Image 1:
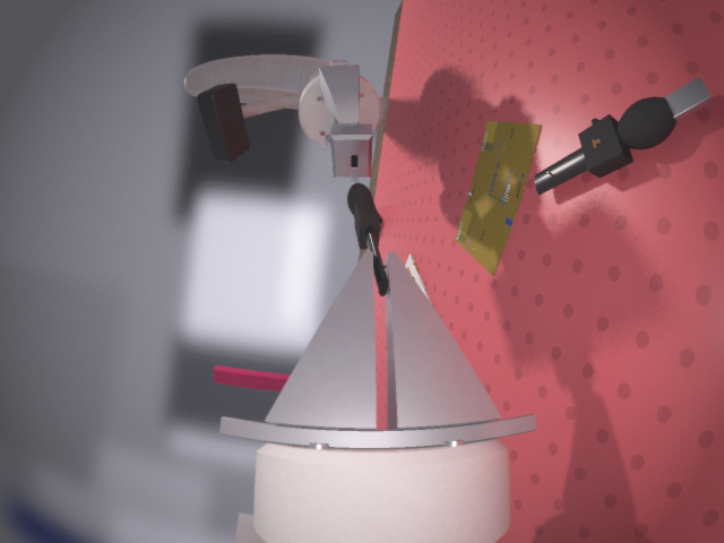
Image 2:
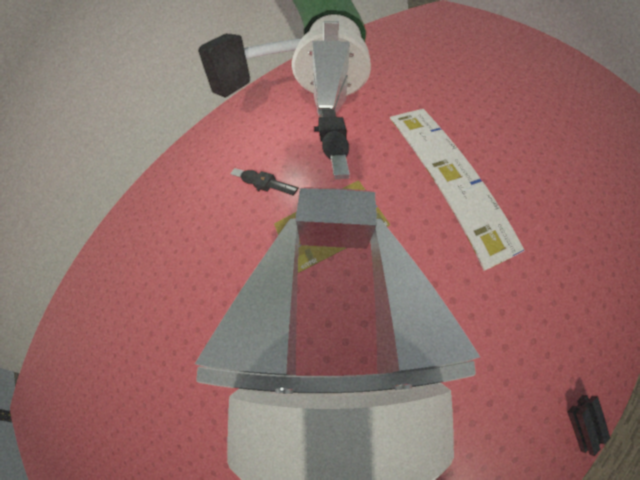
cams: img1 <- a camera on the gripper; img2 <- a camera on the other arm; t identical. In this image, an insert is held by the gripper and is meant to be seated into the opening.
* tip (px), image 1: (353, 176)
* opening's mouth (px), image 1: (354, 161)
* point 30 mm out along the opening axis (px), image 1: (352, 190)
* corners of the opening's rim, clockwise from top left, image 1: (350, 155), (357, 155), (358, 167), (350, 167)
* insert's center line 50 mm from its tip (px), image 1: (367, 226)
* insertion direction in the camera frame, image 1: [0.01, -0.82, 0.58]
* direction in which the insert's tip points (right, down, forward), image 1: [-0.15, -0.72, 0.68]
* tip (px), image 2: (341, 176)
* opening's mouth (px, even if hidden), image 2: (340, 203)
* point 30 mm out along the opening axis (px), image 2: (341, 157)
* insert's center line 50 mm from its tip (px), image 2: (331, 127)
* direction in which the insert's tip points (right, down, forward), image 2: [0.07, 0.84, -0.55]
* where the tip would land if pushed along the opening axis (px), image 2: (341, 203)
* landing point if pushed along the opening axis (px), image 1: (354, 162)
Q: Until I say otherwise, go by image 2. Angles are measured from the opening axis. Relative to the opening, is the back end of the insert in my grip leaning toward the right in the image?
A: No
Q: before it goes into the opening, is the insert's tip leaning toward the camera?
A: yes
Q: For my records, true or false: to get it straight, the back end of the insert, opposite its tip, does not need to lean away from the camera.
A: True
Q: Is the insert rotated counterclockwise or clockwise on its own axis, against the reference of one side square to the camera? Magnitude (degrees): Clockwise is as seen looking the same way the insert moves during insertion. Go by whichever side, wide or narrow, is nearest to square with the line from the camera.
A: counterclockwise, 11°
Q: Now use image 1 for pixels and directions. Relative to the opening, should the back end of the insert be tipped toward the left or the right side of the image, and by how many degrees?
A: Toward the left side, 9 degrees
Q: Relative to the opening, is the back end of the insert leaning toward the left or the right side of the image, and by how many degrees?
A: Toward the right side, 9 degrees
